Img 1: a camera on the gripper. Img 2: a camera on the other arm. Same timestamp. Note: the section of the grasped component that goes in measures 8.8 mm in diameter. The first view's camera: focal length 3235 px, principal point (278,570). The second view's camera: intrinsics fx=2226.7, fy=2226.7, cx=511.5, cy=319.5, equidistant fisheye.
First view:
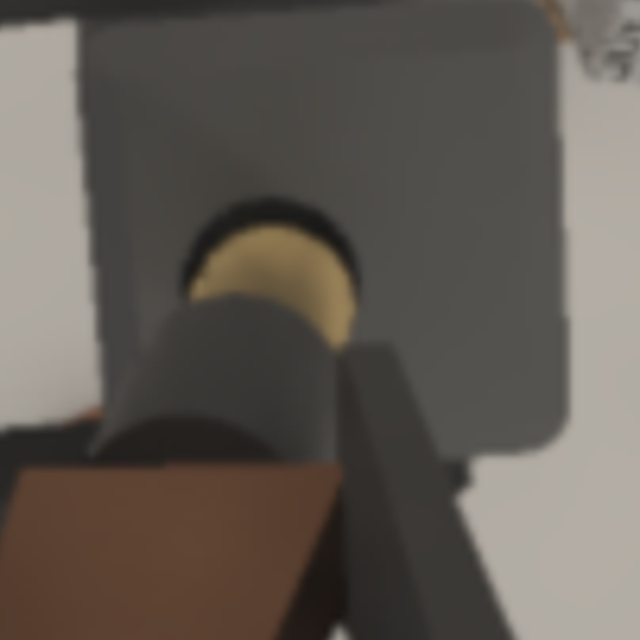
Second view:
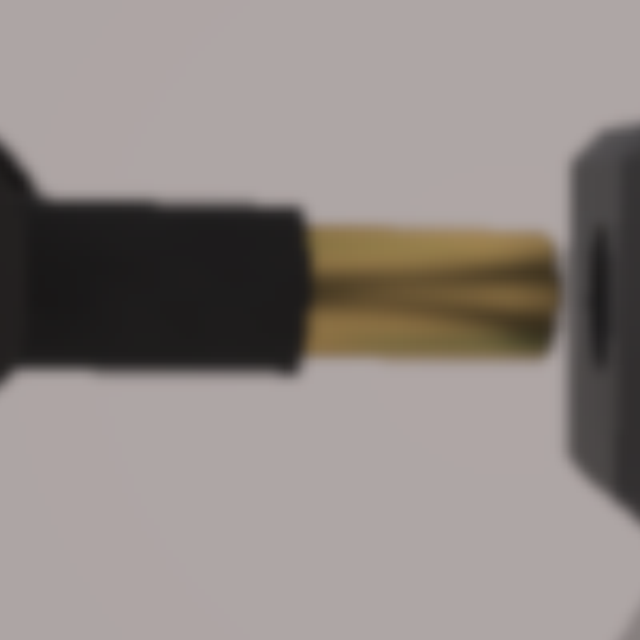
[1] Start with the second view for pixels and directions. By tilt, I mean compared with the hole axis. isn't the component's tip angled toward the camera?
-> no

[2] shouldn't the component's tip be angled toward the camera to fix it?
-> yes
